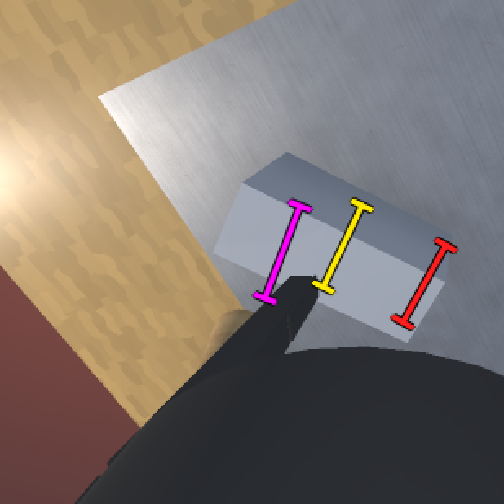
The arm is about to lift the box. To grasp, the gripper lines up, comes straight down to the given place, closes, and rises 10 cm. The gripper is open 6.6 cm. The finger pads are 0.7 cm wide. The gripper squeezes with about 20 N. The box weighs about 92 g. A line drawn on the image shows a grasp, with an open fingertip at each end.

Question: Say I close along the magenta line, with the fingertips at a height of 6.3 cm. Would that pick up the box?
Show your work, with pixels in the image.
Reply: Open fingertips: (265, 298) and (300, 205)
Way in: clear.
Between the pads: nothing. They close 0.6 cm short of it.
Answer: No.
